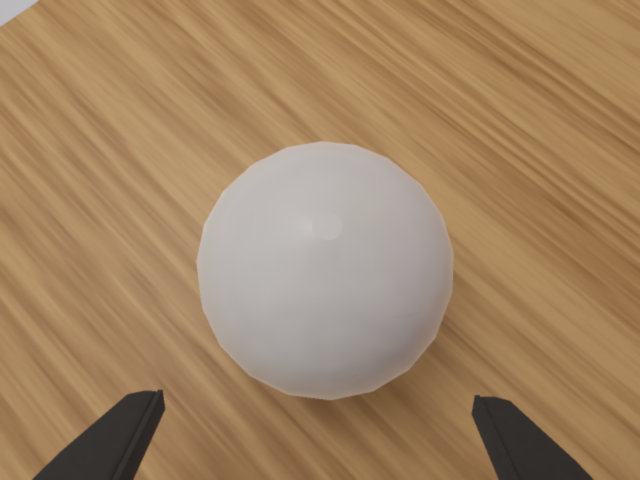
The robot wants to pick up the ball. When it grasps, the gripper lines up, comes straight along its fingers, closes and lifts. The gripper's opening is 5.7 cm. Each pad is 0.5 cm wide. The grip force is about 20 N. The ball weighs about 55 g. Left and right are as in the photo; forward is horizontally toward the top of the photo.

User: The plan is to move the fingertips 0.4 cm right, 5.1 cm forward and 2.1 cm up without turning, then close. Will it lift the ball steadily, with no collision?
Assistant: No.

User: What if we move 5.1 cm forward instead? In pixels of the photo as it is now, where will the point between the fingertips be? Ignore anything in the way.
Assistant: [318, 155]

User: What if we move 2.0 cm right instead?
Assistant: [427, 401]

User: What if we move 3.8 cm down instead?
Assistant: [318, 397]

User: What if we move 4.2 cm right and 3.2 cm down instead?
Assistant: [484, 398]

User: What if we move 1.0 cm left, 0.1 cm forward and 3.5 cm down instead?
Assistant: [280, 393]

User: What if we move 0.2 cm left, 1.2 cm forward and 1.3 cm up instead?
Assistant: [308, 328]

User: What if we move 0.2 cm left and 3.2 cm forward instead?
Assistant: [310, 236]
